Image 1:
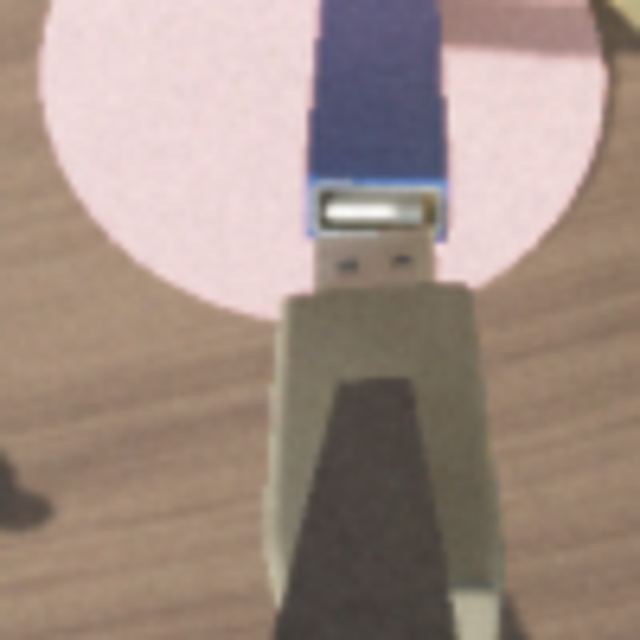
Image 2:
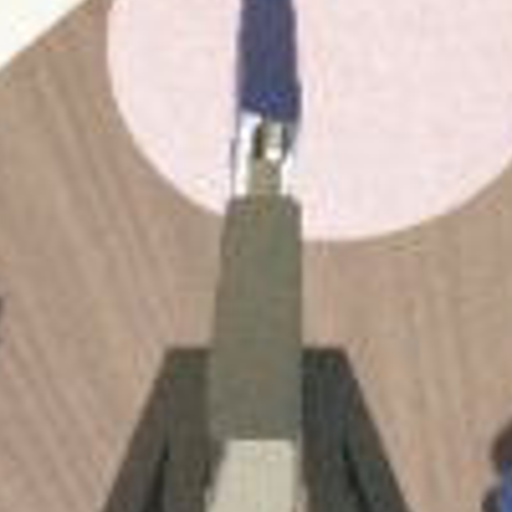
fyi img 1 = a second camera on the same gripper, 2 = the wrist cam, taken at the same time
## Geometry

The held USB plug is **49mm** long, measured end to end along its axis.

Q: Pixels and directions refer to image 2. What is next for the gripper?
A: Turn the held USB plug 6° clockwise, as seen from its back end. Then slide it straight in.
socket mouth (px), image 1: [376, 210]
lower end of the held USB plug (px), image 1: [375, 249]
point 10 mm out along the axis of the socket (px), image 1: [376, 268]
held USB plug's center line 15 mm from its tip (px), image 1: [378, 341]
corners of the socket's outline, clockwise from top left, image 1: [316, 188], [438, 191], [436, 232], [316, 229]
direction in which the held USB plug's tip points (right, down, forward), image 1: [-0.02, -0.45, 0.89]
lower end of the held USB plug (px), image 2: [265, 197]
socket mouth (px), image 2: [265, 165]
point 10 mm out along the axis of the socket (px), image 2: [265, 212]
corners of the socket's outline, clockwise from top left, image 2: [251, 123], [291, 126], [278, 206], [240, 203]
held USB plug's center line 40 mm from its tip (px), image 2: [254, 429]
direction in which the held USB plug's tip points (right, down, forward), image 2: [0.03, -0.46, 0.89]
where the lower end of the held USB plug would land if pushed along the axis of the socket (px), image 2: [265, 166]
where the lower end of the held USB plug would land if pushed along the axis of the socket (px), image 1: [376, 211]
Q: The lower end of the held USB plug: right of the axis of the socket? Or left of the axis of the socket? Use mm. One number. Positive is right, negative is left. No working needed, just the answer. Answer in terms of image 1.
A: -0.1
